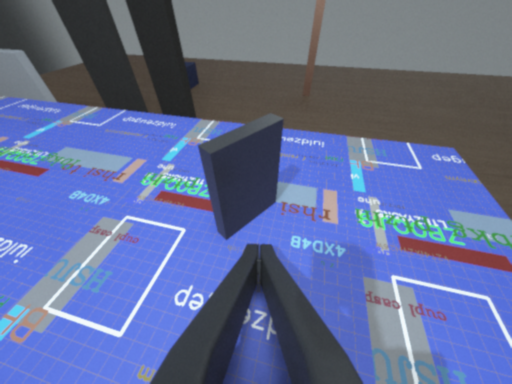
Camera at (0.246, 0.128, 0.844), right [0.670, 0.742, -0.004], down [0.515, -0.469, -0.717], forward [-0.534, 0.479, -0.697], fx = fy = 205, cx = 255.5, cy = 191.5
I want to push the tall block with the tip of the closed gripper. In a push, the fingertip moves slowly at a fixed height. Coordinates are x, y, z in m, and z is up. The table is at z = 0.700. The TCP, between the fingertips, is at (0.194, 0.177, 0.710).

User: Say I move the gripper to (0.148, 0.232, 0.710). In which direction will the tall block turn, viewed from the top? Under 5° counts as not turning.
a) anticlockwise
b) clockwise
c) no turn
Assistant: a
